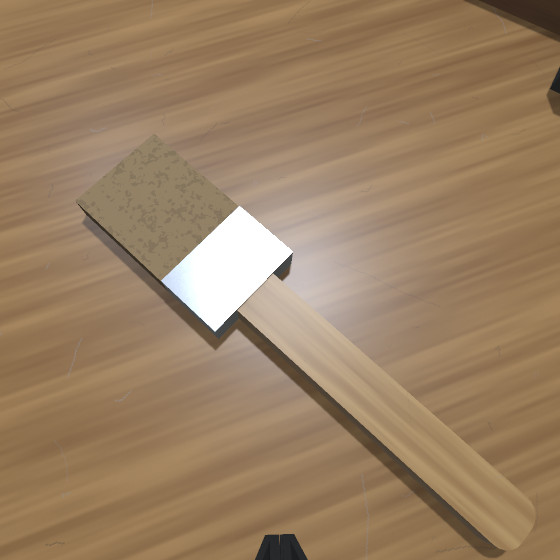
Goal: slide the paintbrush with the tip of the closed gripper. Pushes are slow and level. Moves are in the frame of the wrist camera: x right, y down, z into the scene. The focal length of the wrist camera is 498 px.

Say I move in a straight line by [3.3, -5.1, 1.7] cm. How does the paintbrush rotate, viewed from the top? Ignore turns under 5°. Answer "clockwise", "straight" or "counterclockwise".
counterclockwise

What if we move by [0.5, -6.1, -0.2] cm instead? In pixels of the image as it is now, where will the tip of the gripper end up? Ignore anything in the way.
[296, 341]
